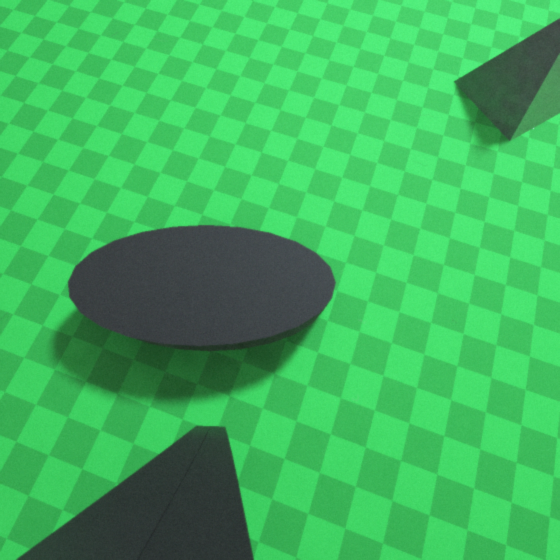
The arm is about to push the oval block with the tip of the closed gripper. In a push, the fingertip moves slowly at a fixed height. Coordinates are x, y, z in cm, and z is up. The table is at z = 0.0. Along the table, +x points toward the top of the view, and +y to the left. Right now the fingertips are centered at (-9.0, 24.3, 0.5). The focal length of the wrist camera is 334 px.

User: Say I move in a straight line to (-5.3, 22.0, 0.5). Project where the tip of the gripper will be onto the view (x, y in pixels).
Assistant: (282, 316)

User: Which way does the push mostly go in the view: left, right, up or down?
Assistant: up

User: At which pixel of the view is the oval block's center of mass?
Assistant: (208, 289)

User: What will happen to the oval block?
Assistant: It slides, and turns counterclockwise by about 15° (seen from above).
